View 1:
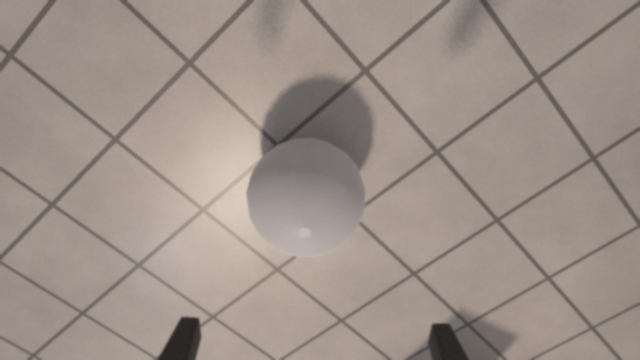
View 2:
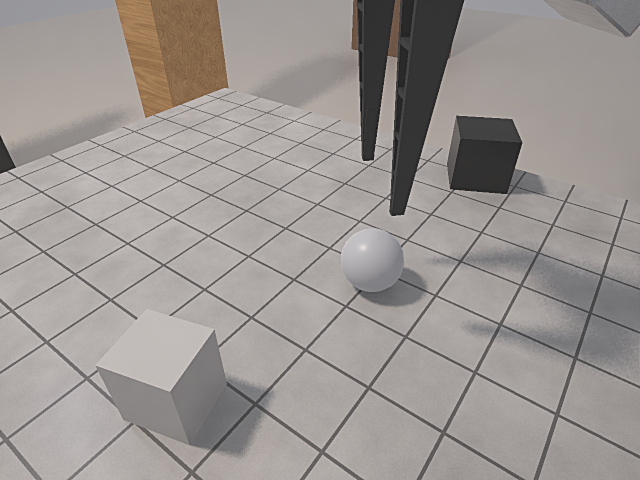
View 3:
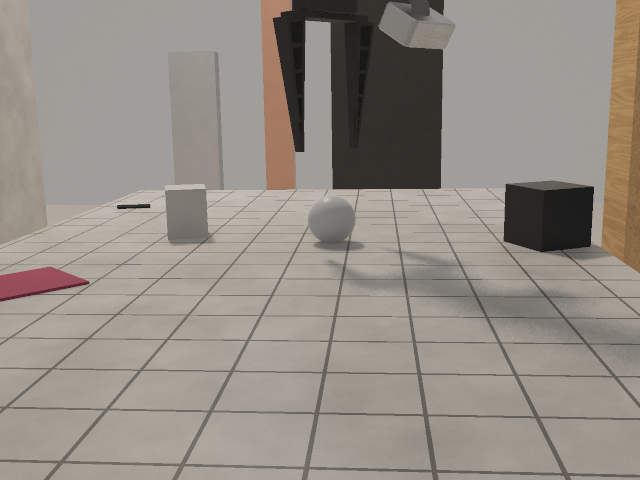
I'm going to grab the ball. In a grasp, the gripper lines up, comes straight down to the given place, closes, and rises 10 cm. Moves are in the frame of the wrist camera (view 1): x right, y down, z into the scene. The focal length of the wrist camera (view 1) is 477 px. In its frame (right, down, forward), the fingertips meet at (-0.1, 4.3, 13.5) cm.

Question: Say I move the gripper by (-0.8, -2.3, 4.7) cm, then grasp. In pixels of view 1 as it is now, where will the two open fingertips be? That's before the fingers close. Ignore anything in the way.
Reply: (209, 228) and (379, 234)

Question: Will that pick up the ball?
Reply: No

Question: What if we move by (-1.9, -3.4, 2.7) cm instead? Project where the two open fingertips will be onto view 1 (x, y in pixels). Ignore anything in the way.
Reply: (164, 203) and (355, 208)

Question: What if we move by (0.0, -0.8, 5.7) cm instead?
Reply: (236, 263) and (397, 267)

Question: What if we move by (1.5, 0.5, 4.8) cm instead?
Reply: (272, 300) and (441, 304)
